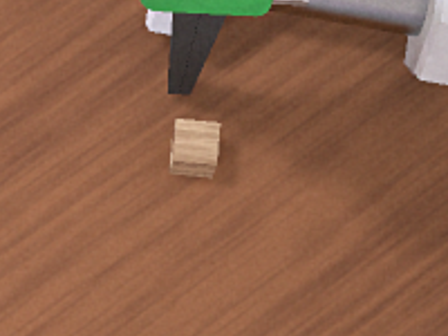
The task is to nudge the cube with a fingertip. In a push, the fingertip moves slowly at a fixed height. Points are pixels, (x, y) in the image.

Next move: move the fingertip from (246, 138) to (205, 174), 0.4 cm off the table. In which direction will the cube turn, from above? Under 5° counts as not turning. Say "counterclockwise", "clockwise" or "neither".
clockwise
